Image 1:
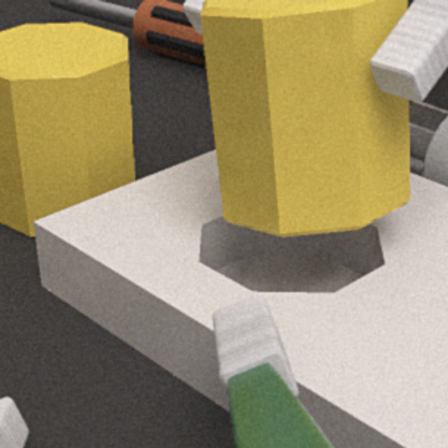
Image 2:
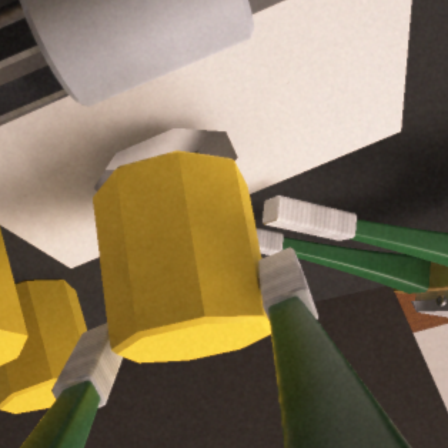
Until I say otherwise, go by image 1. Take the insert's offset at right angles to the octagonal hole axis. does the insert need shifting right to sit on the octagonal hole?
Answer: no
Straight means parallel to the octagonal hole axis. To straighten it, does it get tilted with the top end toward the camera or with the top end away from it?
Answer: Top toward
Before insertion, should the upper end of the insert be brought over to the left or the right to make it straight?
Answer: right
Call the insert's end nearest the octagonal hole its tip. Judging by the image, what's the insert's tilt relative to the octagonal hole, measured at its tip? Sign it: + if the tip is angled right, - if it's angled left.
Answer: 7.0°
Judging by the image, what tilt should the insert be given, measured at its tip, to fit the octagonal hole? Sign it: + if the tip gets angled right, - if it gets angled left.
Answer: -7.0°
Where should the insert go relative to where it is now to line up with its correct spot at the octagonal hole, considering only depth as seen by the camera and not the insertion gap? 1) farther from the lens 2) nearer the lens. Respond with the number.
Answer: 2
